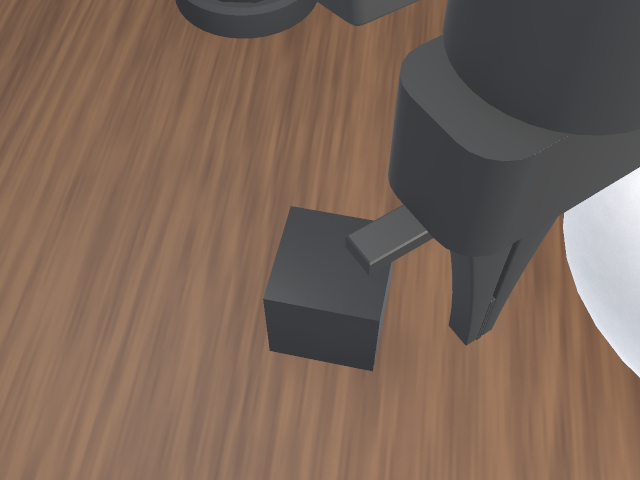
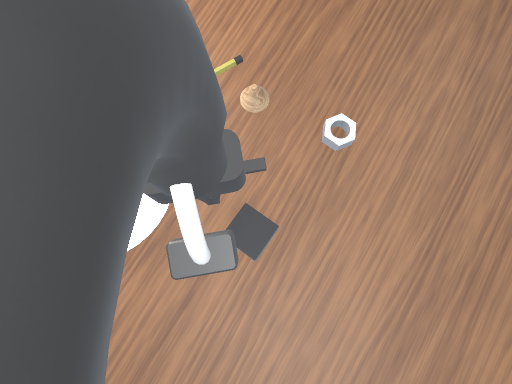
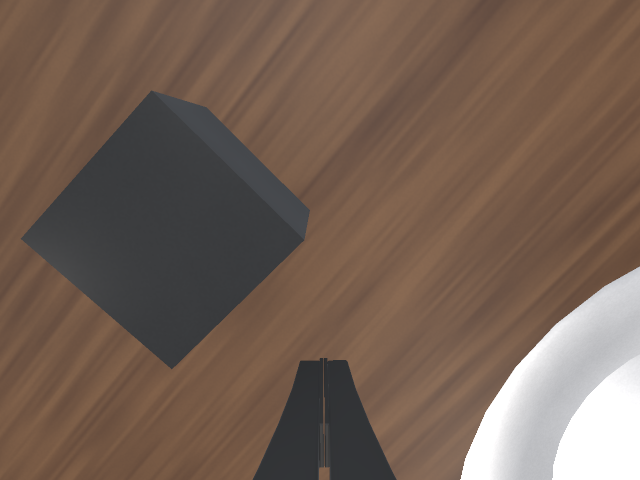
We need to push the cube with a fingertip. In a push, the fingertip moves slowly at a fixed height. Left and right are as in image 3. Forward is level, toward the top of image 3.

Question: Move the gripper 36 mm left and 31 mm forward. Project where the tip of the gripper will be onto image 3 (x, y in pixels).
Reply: [196, 277]

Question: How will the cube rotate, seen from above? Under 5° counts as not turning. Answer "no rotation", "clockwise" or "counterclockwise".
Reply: clockwise

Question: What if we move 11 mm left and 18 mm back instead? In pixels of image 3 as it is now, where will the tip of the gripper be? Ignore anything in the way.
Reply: [288, 429]
